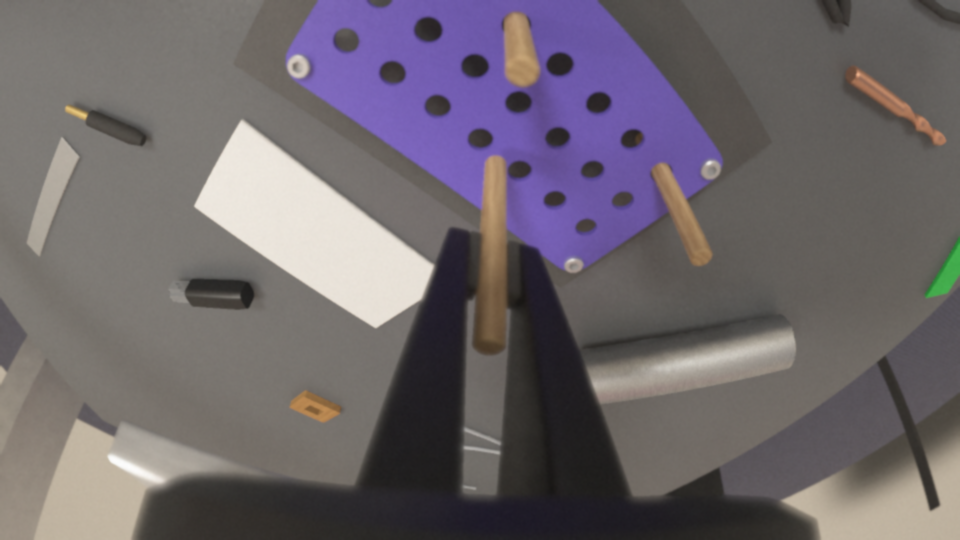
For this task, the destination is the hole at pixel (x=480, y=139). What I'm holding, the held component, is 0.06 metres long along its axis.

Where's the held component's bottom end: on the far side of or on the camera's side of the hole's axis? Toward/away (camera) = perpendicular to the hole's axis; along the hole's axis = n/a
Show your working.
Tip at [495, 163], hole at [480, 139]
Gap along the axis ≈ 6.3 mm
Pushed straight in, it lands at [496, 152]
Its miss has a component of 11.8 px away from the camera
Scale that way ≈ 3.03 px/mm
Offset = 11.8 / 3.03 = 3.9 mm
Answer: Far side
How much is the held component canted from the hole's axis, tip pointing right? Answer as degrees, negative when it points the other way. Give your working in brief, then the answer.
Tip at [495, 163]
50 mm back along its center line: [490, 302]
If it were straight, that would be at [490, 302]
The difference has a component of 0.0 px right
At about 5.3 px/mm, that's 0.0 / 5.3 = 0.0 mm
Its rear end leans asin(0.0 / 50) = 0° that way
Answer: 0
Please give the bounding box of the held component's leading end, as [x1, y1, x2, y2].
[487, 156, 504, 170]
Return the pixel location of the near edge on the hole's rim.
[481, 128]
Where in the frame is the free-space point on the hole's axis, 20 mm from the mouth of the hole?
[476, 177]
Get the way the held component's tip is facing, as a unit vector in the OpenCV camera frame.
[0.05, -0.72, 0.69]
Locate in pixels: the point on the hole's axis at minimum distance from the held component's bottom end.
[479, 150]
